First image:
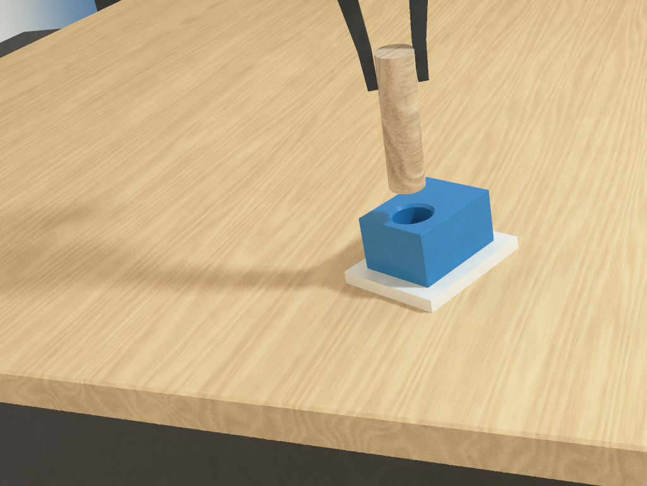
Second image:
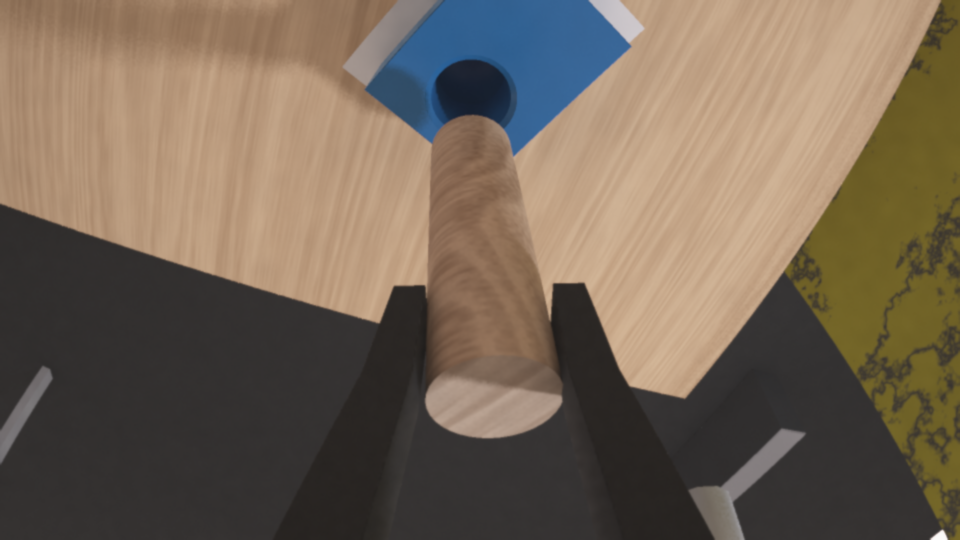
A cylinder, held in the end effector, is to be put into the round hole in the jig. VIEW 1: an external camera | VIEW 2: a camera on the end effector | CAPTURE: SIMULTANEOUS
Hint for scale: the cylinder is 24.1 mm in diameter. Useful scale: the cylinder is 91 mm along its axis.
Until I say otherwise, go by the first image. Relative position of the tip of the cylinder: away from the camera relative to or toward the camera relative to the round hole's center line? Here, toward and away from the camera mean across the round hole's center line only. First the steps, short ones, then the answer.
The first image: leading end at (407, 185), round hole at (411, 213)
The second image: leading end at (471, 151), round hole at (470, 99)
Let g be the gap along the axis, d the offset away from the first image's camera, and s the offset to the right in the first image
s ≈ -0.2 mm
In the first image it looks 18.7 mm out along the axis: 0.9 g + 0.43 d = 18.7
In the second image it looks 15.9 mm out along the axis: 0.29 g - 0.96 d - 0.02 s = 15.9
Solving: g = 25.1 mm, d = -9.0 mm
Answer: Toward

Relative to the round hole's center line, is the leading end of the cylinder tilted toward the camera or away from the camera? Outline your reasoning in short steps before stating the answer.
Leading end at (407, 185)
50 mm back along its center line: (400, 114)
If it were straight, that would be at (396, 112)
The difference has a component of 2.3 px toward the camera
At about 0.54 px/mm, that's 2.3 / 0.54 = 4.3 mm
Its tail end leans asin(4.3 / 50) = 5° that way, so its leading end points away from the camera
Answer: Away

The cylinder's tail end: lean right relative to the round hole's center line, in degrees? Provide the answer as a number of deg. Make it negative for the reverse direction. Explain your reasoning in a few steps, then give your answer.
Leading end at (407, 185)
50 mm back along its center line: (400, 114)
If it were straight, that would be at (396, 112)
The difference has a component of 3.3 px right
At about 1.61 px/mm, that's 3.3 / 1.61 = 2.0 mm
Its tail end leans asin(2.0 / 50) = 2° that way, so its leading end points left
Answer: 2

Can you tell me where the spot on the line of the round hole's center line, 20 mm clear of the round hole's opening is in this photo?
(407, 186)

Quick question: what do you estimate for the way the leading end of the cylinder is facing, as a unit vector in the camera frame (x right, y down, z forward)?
[0.14, 0.84, 0.53]

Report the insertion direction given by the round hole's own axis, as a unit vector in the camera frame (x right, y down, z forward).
[0.18, 0.88, 0.45]

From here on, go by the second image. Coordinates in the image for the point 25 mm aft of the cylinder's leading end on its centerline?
(475, 194)

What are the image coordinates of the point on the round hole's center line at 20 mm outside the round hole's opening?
(470, 118)

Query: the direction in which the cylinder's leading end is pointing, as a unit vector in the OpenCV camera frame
[-0.06, -0.64, 0.77]

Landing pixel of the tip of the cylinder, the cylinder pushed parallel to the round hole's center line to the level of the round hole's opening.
(471, 123)

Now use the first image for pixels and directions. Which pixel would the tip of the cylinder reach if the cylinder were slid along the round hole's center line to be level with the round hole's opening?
(412, 219)
